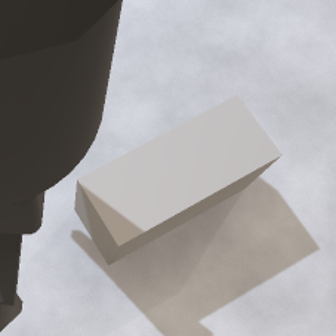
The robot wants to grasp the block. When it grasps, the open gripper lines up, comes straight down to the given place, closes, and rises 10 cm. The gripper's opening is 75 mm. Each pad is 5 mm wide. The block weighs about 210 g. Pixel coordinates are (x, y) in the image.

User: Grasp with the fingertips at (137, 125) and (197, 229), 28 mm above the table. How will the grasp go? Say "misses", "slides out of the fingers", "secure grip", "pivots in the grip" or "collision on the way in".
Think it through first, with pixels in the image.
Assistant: Way in: clear.
The fingers overlap it by 21 mm from their tips.
Width at the pads: 44 mm
Once gripped, the pads press on it head-on.
Weight: about 210 g
Center of mass: (169, 184), 2 mm horizontally from the middle of where it's gripped
The pads can hold that.
Answer: secure grip
